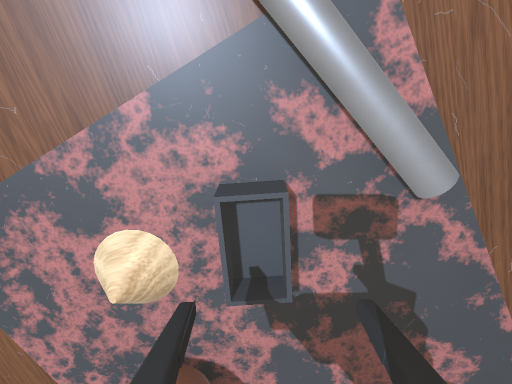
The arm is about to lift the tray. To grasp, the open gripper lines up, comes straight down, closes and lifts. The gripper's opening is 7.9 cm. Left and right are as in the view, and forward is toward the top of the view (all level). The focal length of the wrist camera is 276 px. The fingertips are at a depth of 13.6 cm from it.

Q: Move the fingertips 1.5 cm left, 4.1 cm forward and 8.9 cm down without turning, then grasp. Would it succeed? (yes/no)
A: no

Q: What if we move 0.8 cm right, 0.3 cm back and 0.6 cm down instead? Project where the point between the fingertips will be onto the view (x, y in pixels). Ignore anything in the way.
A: (290, 302)

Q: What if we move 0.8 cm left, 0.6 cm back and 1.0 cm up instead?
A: (260, 330)
